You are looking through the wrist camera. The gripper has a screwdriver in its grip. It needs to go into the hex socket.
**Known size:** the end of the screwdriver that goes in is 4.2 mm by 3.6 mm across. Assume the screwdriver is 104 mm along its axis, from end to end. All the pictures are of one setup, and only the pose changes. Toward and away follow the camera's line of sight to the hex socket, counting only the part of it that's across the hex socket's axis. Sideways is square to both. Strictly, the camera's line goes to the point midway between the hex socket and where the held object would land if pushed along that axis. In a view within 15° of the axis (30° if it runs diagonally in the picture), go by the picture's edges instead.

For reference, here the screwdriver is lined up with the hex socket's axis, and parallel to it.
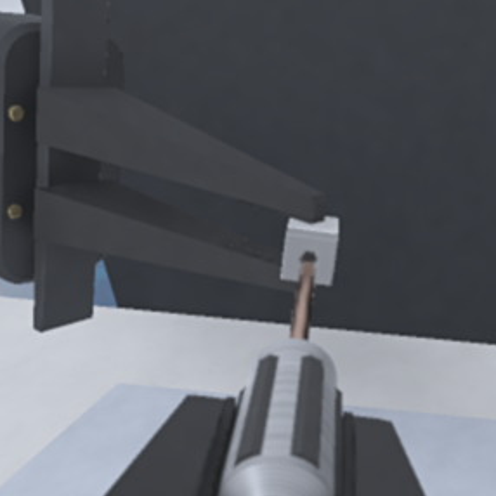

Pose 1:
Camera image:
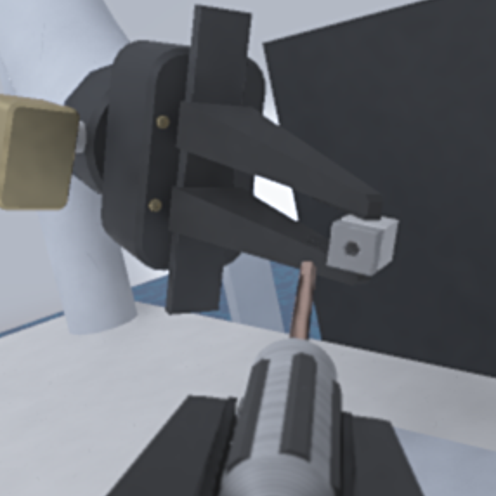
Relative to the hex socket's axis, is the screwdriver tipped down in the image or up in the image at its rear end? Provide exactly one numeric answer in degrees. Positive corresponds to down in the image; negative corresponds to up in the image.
15
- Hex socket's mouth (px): [351, 249]
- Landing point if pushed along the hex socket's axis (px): [342, 247]

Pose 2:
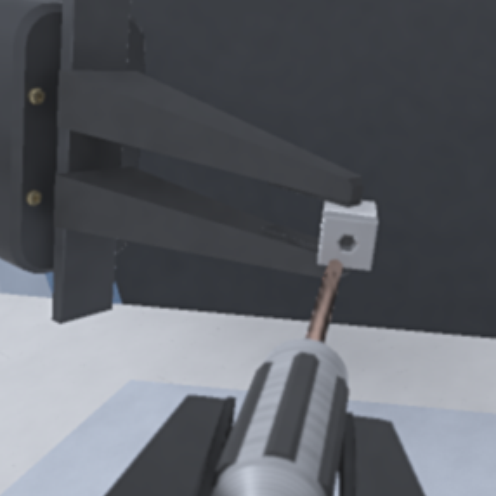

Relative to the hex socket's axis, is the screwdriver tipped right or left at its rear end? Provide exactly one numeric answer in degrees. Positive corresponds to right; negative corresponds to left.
-5
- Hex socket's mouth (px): [347, 244]
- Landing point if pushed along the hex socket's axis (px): [335, 265]

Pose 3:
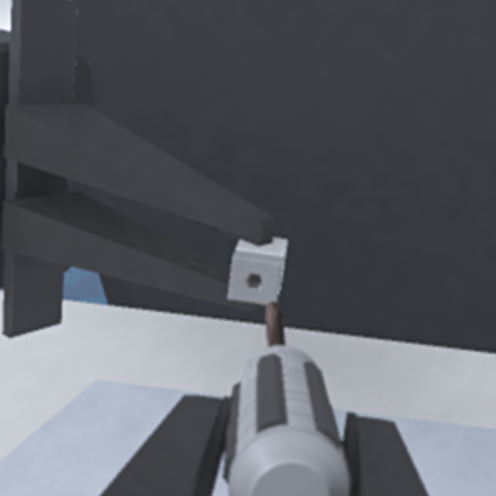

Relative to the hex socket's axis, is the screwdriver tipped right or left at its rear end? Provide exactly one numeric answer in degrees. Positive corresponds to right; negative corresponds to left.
4
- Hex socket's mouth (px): [254, 281]
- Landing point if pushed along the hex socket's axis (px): [278, 285]

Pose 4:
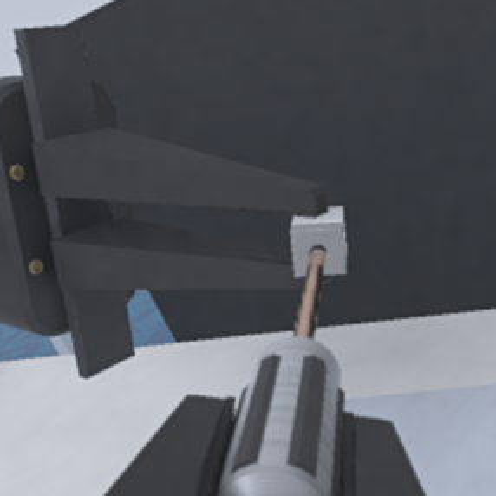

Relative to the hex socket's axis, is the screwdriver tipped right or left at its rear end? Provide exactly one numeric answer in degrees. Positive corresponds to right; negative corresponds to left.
-1
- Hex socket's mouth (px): [318, 252]
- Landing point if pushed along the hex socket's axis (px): [318, 248]

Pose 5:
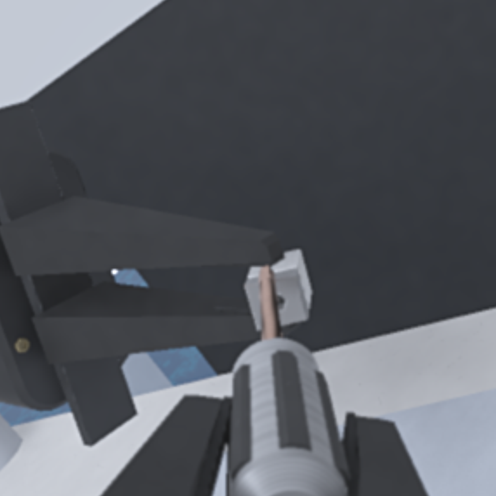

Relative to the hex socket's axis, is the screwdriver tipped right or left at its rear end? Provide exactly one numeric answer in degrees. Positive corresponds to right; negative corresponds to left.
7
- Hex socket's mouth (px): [276, 303]
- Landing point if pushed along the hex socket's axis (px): [266, 272]

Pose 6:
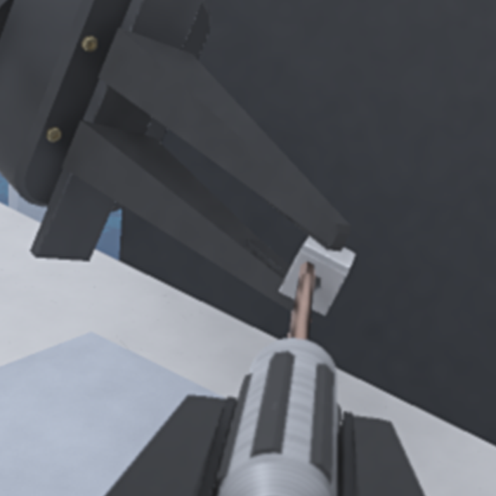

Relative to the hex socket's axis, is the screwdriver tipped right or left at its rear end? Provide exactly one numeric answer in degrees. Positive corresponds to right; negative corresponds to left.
7
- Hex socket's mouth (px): [312, 283]
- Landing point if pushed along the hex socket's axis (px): [309, 265]

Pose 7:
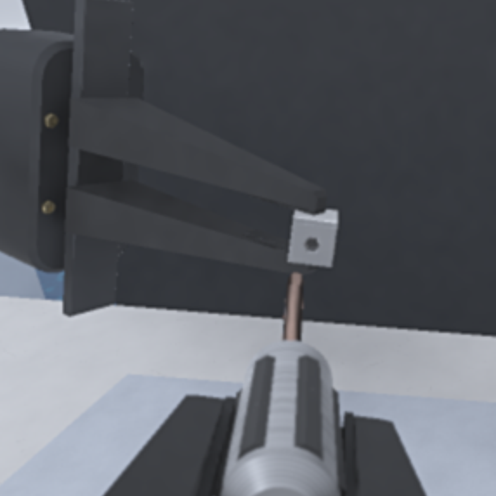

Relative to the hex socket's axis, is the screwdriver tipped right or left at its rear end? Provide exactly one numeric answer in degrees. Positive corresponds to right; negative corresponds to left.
1
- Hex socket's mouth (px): [312, 245]
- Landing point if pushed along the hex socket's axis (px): [302, 236]
